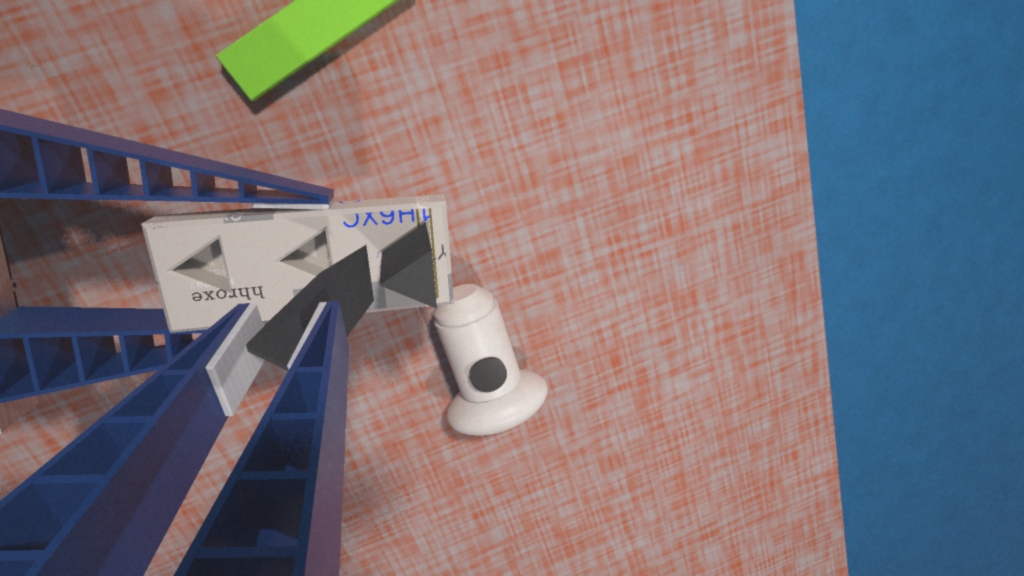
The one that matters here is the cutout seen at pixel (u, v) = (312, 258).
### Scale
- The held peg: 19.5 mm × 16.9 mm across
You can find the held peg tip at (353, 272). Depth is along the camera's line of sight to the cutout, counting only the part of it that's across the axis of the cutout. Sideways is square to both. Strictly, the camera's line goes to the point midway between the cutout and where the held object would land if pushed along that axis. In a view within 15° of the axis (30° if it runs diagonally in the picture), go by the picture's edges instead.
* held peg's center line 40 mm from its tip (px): (300, 330)
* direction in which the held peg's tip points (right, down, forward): [0.09, -0.40, 0.91]
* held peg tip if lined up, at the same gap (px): (302, 280)
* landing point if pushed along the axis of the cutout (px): (357, 252)
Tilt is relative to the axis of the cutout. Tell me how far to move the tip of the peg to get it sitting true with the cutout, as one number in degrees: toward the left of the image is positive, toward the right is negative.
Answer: 13°
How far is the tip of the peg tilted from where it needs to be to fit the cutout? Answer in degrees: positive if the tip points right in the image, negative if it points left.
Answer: +13°
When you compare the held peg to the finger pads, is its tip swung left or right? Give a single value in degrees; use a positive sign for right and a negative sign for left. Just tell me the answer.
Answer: +5
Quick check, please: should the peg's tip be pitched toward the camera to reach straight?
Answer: No
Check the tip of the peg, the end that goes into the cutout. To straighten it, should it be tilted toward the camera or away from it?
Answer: Away from it
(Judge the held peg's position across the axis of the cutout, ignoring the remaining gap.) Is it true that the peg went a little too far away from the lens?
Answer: No
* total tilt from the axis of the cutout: 17°
